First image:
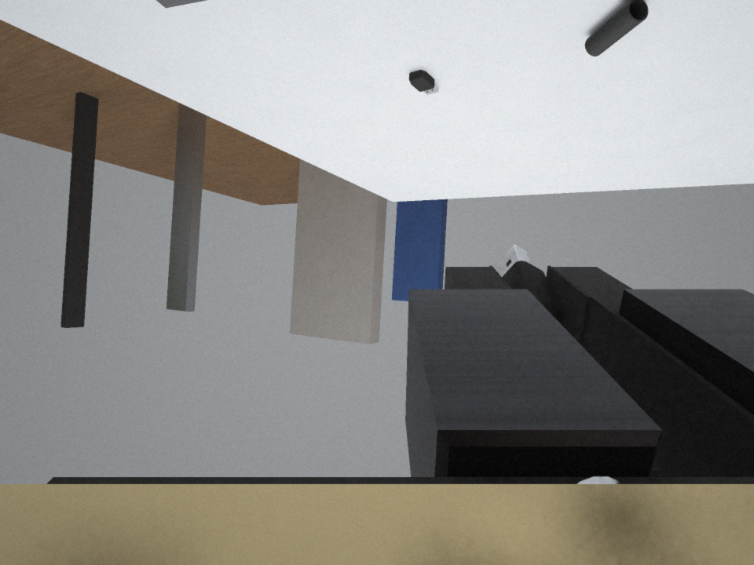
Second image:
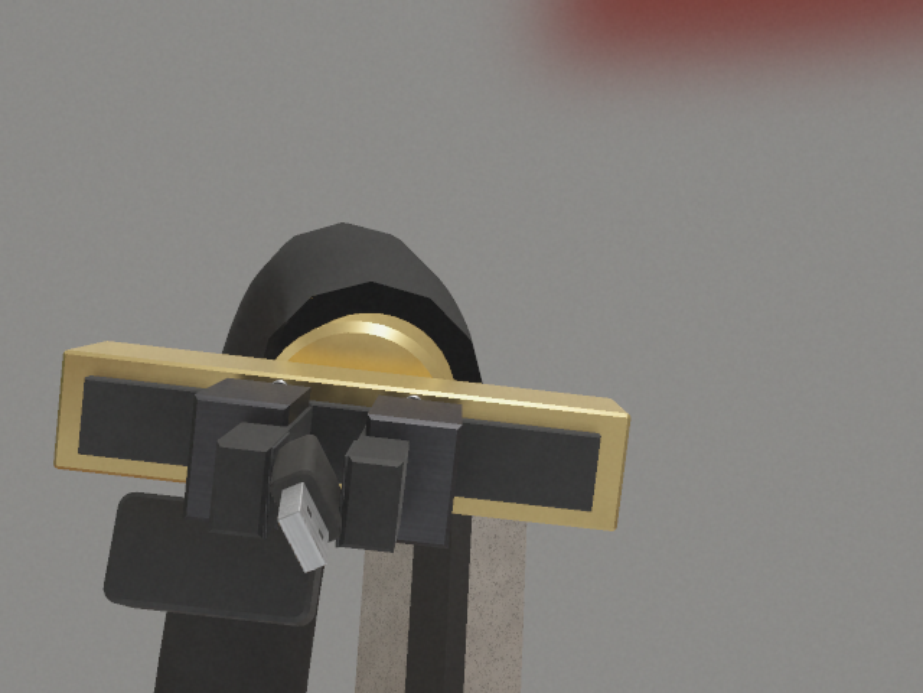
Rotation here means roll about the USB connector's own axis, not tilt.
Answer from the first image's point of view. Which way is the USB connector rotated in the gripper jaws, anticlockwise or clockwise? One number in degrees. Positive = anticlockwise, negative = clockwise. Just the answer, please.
-28
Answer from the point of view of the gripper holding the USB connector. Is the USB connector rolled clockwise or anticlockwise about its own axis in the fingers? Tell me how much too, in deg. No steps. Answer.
Clockwise, 28°
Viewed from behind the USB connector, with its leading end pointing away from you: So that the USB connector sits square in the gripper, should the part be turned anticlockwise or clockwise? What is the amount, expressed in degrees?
Anticlockwise, 28°
